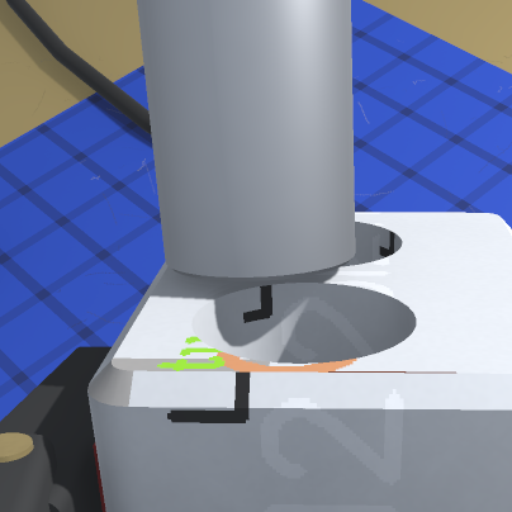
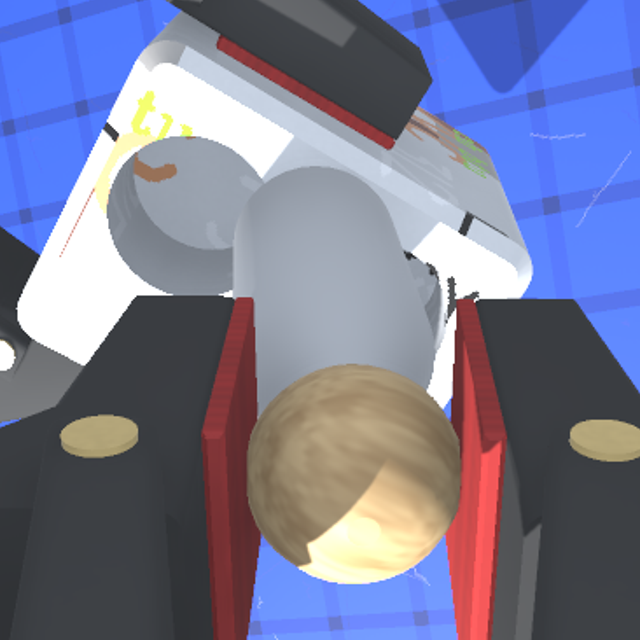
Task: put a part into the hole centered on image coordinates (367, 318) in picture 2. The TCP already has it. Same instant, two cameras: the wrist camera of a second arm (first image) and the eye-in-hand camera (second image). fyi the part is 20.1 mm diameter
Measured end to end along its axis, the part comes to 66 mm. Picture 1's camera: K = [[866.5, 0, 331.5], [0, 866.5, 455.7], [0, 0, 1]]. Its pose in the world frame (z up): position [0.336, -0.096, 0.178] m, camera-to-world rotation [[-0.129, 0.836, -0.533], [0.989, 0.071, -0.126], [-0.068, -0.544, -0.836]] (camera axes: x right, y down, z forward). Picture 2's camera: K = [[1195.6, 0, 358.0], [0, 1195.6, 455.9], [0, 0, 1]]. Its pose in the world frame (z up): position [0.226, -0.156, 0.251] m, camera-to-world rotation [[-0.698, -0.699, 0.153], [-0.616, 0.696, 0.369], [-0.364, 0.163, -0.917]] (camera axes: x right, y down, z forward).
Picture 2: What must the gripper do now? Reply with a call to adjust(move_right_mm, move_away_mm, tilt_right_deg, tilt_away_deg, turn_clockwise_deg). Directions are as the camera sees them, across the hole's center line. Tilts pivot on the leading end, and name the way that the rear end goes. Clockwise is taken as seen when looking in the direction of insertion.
adjust(7.0, 9.8, -5, -1, 0)
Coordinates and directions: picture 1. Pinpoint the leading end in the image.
(261, 260)
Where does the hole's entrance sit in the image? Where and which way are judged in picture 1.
(314, 241)
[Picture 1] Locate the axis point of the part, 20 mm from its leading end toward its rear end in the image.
(248, 52)
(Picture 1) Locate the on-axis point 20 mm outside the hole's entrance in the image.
(312, 54)
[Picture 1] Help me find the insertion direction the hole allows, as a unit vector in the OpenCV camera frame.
[0.00, 0.87, 0.50]
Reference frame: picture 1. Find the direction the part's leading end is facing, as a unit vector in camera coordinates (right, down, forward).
[0.03, 0.91, 0.42]
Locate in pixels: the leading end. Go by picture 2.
(314, 245)
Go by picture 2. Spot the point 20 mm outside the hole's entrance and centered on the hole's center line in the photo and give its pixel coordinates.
(368, 383)
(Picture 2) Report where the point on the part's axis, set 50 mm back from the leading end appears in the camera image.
(346, 433)
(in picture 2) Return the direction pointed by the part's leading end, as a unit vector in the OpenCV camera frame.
[-0.09, -0.48, 0.87]
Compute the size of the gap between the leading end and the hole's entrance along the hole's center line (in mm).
1 mm
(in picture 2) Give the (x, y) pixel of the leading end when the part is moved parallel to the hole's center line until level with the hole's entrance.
(315, 242)
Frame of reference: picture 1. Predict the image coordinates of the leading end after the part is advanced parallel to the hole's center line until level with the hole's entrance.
(261, 269)
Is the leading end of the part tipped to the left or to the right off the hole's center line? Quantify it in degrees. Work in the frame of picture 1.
Right, 1°
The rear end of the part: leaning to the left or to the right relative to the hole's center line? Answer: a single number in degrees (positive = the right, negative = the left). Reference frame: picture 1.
-1
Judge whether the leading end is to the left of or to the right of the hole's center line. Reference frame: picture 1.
Left
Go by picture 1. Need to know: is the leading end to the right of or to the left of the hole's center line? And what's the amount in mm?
Left, 6 mm
